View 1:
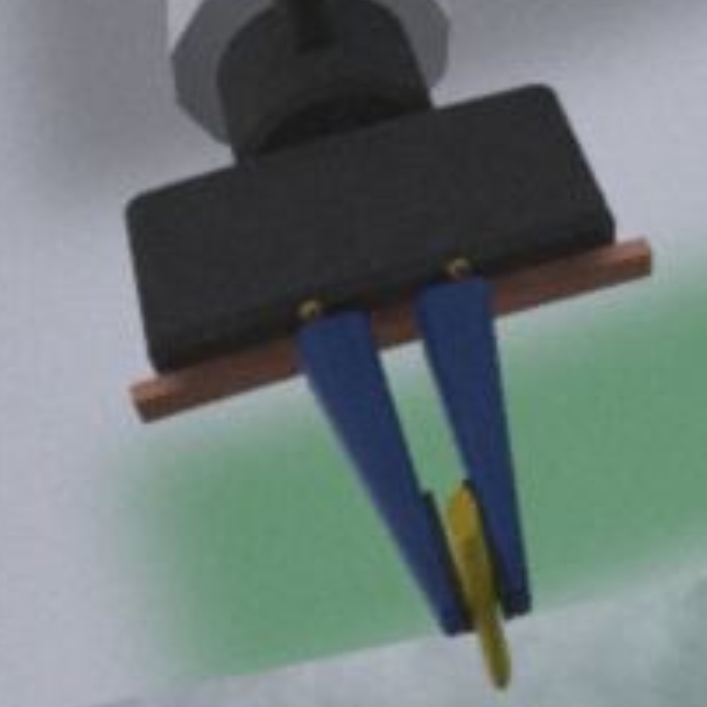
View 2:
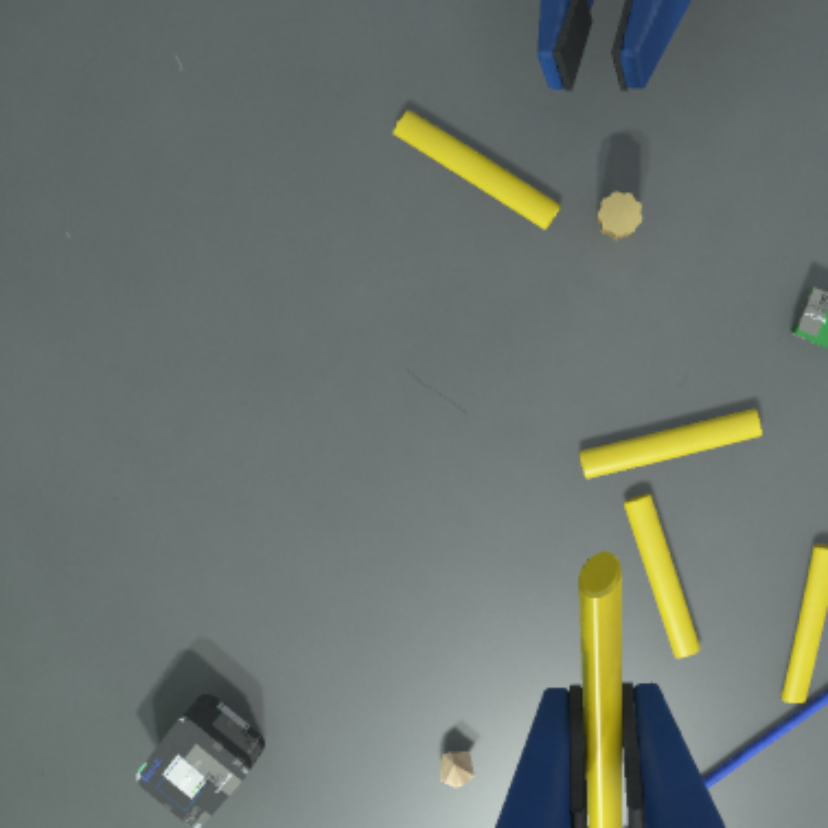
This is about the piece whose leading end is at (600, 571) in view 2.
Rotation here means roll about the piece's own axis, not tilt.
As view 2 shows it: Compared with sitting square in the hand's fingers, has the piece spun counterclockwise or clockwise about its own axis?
Clockwise
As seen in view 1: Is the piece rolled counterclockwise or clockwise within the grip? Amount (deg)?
Clockwise, 11 degrees
